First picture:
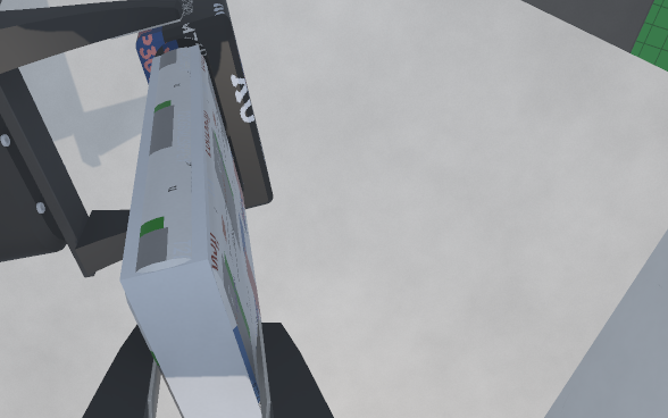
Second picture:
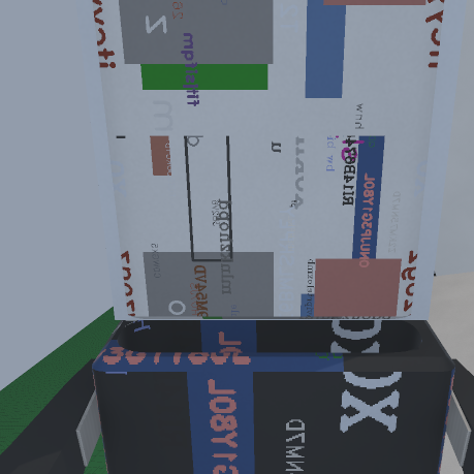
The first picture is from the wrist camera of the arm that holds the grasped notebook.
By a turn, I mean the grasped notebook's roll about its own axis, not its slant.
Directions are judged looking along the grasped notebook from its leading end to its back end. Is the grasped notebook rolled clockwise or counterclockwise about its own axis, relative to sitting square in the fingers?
Clockwise
